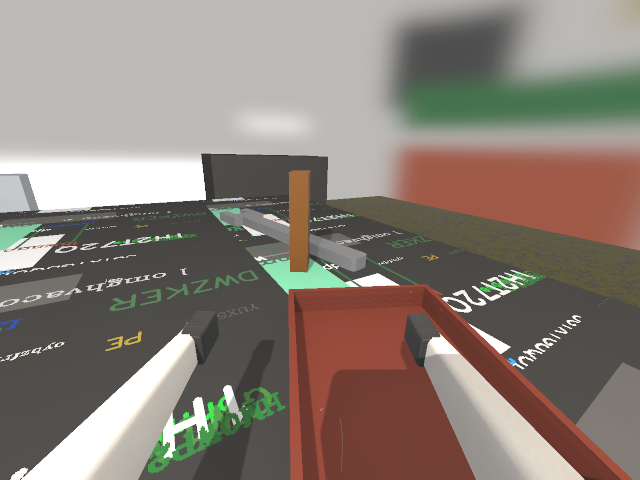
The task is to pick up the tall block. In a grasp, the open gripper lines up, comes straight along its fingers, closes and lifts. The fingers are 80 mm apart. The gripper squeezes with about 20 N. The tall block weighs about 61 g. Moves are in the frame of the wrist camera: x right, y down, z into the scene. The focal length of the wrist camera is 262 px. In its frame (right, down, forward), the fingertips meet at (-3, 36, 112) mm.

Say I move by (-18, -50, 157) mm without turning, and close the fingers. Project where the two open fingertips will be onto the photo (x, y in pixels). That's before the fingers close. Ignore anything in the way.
(260, 225) and (338, 227)

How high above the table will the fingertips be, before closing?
49 mm

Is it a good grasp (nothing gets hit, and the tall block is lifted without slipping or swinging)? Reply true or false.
true

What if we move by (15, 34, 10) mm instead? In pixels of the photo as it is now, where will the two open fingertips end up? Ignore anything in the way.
(259, 389) and (430, 390)

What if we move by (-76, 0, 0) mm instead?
(40, 323) and (230, 326)

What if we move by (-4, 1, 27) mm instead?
(231, 309) and (381, 311)

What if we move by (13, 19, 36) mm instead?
(267, 337) and (408, 339)
